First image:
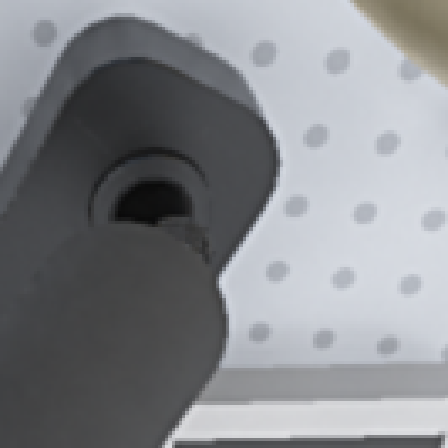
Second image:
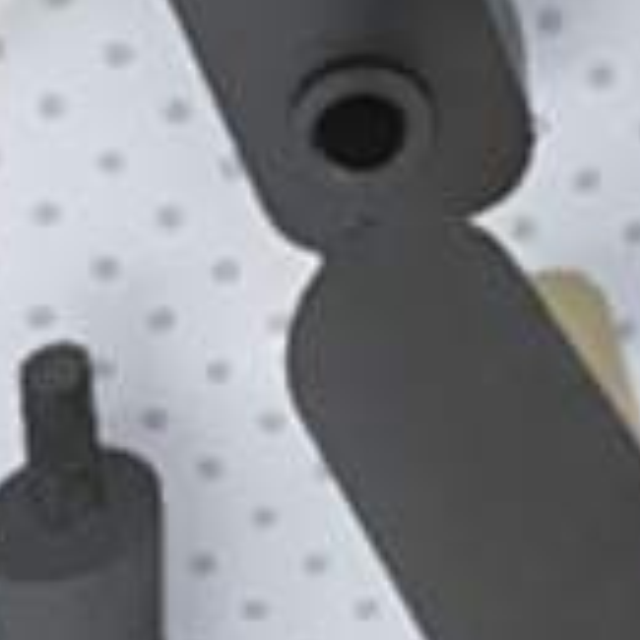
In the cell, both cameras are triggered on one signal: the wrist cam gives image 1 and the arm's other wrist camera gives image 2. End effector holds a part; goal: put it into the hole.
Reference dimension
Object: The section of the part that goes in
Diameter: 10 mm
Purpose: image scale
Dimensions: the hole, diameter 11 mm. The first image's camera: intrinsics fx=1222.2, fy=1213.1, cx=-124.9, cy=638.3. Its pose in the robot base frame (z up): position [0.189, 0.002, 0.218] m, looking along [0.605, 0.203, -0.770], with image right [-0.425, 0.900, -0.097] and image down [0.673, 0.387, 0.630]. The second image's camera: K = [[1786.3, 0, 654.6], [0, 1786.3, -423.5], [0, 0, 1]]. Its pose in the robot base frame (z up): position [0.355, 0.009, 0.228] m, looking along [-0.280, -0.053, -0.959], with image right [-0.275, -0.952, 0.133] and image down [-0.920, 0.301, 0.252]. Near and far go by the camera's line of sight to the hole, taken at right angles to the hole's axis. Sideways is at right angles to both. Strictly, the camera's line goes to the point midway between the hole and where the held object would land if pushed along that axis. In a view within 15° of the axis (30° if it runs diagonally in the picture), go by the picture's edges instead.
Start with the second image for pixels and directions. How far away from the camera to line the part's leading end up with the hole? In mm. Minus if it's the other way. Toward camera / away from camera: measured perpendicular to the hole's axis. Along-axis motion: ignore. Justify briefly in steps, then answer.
The second image: leading end at [362, 260], hole at [361, 138]
The first image: leading end at [178, 250], hole at [150, 218]
Let g be the gap along the axis, d the offset away from the second image's camera, and s the offset to the right in the second image
s ≈ 0.7 mm
In the second image it looks 13.2 mm out along the axis: 0.53 g + 0.85 d = 13.2
In the first image it looks 5.2 mm out along the axis: 0.36 g - 0.39 d - 0.85 s = 5.2
Solving: g = 19.6 mm, d = 3.3 mm
=> -3.3
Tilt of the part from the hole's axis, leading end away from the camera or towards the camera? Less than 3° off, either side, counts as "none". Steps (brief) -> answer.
Leading end at [362, 260]
50 mm back along its center line: [482, 454]
If it were straight, that would be at [347, 620]
The difference has a component of 133.9 px towards the camera
At about 9.7 px/mm, that's 133.9 / 9.7 = 13.8 mm
Its back end leans asin(13.8 / 50) = 16° that way, so its leading end points away from the camera
=> Away
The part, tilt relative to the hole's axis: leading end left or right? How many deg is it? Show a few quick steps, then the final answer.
Leading end at [362, 260]
50 mm back along its center line: [482, 454]
If it were straight, that would be at [347, 620]
The difference has a component of 127.4 px right
At about 11.69 px/mm, that's 127.4 / 11.69 = 10.9 mm
Its back end leans asin(10.9 / 50) = 13° that way, so its leading end points left
=> Left, 13°
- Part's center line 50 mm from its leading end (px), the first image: [54, 421]
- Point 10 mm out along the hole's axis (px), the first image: [155, 242]
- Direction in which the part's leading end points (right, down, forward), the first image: [0.44, -0.60, 0.67]
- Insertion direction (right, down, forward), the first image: [0.10, -0.63, 0.77]
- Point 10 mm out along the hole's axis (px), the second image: [359, 185]
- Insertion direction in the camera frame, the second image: [-0.13, -0.25, 0.96]
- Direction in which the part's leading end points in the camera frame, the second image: [-0.36, 0.02, 0.93]
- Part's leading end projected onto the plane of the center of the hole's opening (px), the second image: [366, 161]
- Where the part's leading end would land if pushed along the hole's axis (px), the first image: [165, 200]
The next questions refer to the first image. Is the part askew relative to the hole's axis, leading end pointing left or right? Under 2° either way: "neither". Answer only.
Right
